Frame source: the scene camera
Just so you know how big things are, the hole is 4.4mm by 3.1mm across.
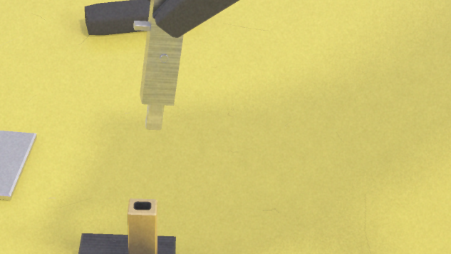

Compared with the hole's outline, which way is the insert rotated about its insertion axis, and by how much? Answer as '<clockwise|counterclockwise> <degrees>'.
counterclockwise 9
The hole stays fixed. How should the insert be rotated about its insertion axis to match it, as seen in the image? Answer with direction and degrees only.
clockwise 9 degrees
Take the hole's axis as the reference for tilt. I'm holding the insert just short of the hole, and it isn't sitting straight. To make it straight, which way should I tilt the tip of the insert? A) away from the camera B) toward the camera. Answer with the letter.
A
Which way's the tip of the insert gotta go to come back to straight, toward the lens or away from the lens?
Away
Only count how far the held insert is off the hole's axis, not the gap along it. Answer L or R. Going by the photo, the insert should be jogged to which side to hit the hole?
L
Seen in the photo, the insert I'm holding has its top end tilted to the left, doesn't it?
No
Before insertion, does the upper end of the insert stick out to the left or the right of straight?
right
